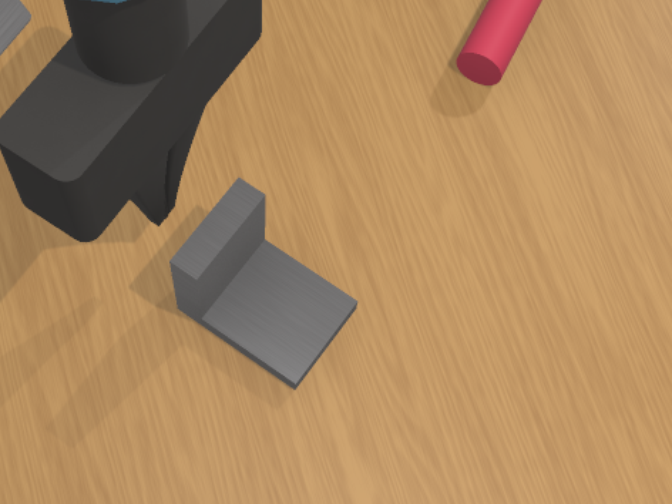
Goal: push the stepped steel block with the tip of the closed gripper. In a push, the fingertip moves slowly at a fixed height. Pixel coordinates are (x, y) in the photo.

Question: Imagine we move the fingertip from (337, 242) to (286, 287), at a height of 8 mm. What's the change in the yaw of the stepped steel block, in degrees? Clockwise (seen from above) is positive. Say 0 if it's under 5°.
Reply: 16
